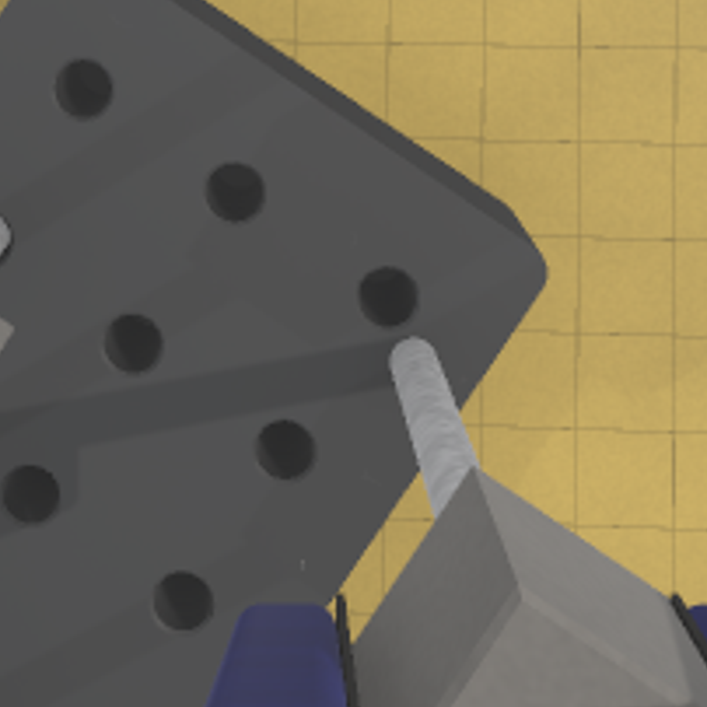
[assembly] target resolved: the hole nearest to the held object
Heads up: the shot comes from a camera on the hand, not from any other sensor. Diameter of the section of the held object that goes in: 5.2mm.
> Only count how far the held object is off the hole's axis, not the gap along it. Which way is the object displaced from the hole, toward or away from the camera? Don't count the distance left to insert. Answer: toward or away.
away
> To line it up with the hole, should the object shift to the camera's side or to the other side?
the camera's side
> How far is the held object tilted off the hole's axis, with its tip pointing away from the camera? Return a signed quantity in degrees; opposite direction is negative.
-0.6
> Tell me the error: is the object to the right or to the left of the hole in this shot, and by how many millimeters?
To the right, 1 millimeter
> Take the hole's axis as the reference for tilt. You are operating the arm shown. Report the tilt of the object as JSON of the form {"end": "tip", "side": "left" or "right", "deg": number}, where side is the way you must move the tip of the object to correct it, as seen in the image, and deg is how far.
{"end": "tip", "side": "right", "deg": 2.2}
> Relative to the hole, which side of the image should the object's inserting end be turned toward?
Right
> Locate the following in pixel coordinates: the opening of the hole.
(387, 299)
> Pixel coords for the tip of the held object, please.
(412, 359)
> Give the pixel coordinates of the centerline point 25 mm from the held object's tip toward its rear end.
(450, 470)
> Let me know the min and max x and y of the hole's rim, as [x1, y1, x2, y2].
[358, 269, 416, 328]
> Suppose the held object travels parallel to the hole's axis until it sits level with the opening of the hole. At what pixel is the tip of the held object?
(412, 358)
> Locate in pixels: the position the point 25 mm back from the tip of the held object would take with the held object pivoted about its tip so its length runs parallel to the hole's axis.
(439, 469)
